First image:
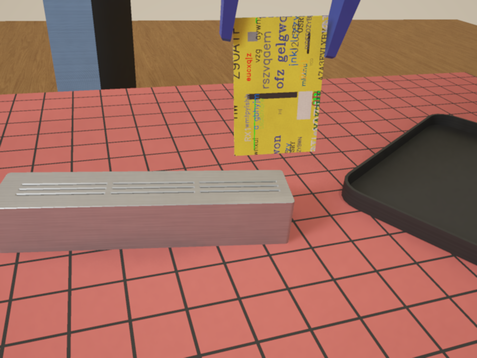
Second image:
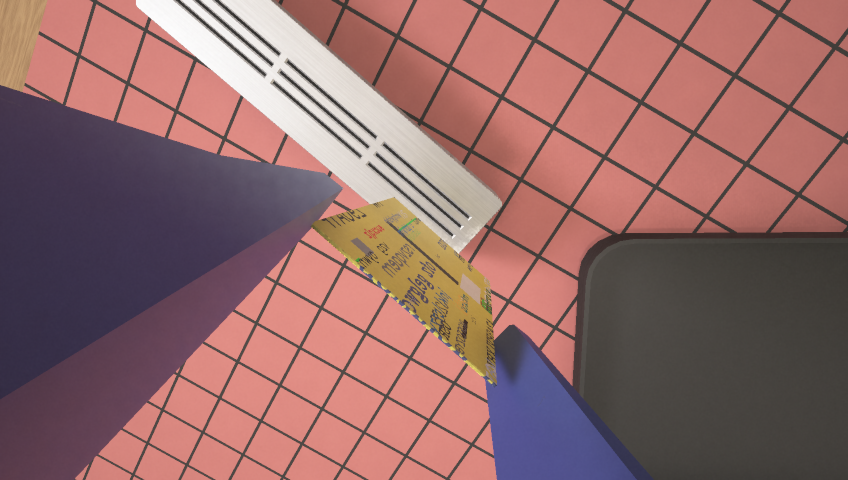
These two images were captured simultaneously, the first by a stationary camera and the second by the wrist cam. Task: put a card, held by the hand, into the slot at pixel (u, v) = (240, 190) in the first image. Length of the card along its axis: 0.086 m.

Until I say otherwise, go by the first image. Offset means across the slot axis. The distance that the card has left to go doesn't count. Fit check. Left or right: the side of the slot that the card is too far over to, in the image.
Right

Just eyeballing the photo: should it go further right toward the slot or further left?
It should go further left.

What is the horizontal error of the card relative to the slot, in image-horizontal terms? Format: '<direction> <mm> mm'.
right 21 mm

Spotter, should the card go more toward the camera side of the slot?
Yes

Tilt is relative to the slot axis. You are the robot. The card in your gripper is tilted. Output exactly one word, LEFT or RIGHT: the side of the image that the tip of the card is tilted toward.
RIGHT

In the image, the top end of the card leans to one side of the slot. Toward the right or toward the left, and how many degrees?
Toward the left, 4°
